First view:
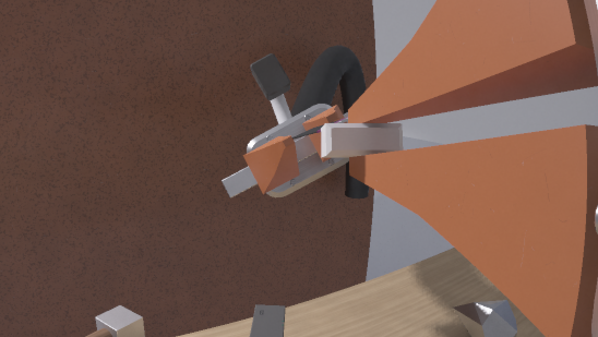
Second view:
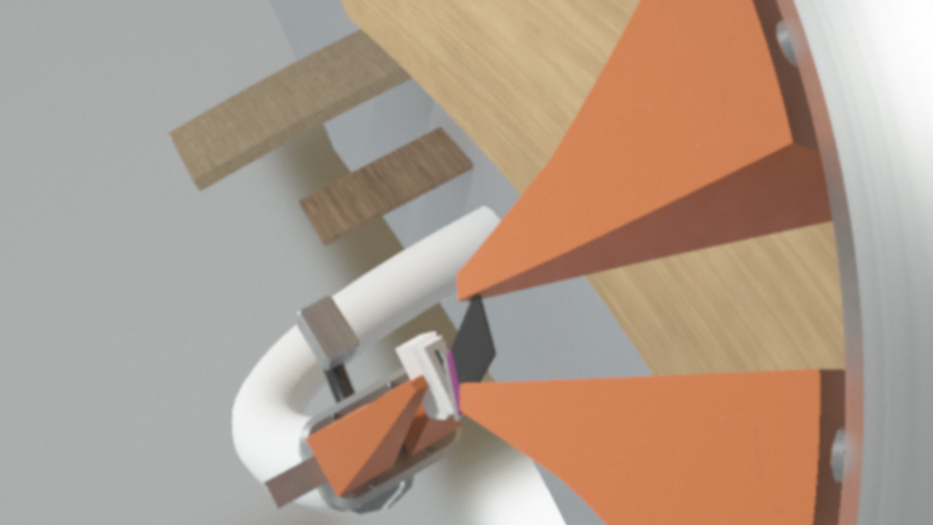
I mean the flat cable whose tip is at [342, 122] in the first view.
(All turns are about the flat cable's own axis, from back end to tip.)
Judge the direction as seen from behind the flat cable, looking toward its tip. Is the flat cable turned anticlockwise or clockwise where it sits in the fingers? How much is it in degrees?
Anticlockwise, 6 degrees

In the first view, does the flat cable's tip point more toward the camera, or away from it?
Toward

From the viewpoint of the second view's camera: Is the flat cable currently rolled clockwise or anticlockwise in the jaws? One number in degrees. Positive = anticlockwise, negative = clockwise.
6

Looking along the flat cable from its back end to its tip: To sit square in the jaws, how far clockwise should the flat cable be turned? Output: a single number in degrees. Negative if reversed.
6
